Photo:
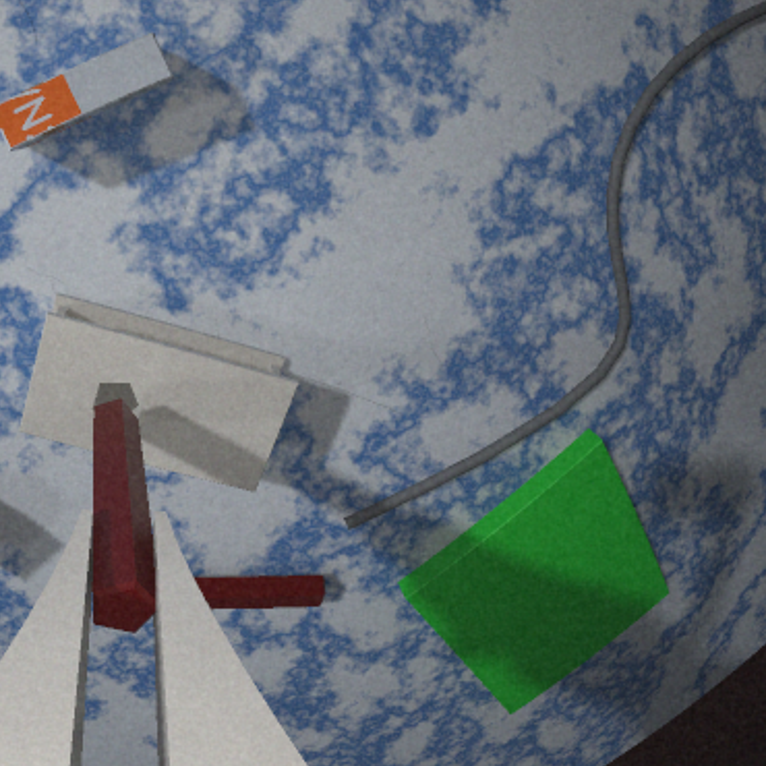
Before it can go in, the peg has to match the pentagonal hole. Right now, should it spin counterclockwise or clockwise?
clockwise
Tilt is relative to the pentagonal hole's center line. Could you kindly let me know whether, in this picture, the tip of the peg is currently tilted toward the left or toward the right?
The tip is tilted toward the left.
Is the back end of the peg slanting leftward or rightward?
It slants rightward.
